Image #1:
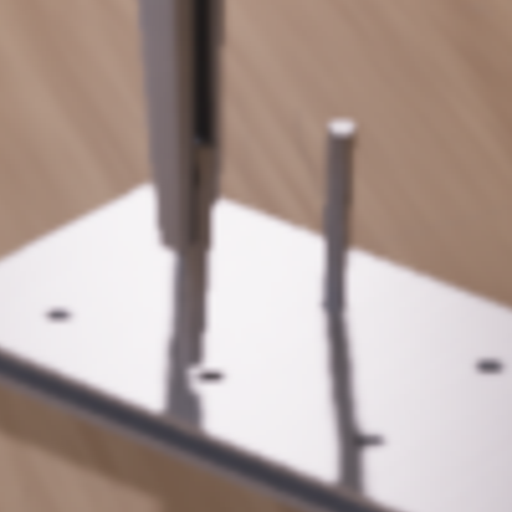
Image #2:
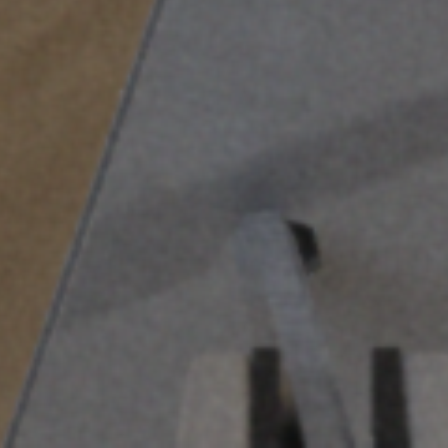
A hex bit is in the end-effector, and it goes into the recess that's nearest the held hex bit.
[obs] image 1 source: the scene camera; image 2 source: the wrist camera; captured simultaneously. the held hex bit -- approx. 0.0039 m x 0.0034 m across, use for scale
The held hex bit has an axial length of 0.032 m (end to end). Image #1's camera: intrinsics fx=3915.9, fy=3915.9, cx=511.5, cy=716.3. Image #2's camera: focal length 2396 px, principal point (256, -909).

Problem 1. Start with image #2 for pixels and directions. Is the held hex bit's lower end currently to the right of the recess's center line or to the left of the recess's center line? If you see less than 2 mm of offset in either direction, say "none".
none

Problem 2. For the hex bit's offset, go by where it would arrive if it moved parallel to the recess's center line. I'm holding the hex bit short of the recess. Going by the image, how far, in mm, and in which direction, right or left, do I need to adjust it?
1.2 mm, right

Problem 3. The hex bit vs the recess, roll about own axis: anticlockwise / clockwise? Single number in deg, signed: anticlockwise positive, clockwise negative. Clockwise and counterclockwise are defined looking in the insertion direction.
+19

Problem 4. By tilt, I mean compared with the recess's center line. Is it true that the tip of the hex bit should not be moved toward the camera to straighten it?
Yes

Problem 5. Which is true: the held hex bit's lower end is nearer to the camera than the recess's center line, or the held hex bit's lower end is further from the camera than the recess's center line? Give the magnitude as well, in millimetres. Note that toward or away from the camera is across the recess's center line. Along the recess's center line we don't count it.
Nearer, 2.4 mm

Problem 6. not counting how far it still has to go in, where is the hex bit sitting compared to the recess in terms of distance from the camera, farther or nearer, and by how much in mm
nearer, 2.4 mm
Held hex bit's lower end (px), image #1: (192, 364)
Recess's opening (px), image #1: (211, 376)
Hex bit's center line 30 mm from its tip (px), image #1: (205, 154)
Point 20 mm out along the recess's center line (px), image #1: (214, 242)
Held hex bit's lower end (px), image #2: (262, 237)
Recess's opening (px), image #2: (285, 255)
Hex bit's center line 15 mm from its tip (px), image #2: (299, 378)
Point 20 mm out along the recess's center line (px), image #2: (315, 445)
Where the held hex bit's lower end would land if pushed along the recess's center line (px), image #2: (259, 220)
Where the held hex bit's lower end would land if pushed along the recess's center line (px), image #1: (192, 378)

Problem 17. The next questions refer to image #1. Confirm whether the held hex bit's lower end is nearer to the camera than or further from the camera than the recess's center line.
Nearer

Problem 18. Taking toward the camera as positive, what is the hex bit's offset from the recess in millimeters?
0.7 mm

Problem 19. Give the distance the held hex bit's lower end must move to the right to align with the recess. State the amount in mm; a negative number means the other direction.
+2.6

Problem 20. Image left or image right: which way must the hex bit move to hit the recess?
Image right
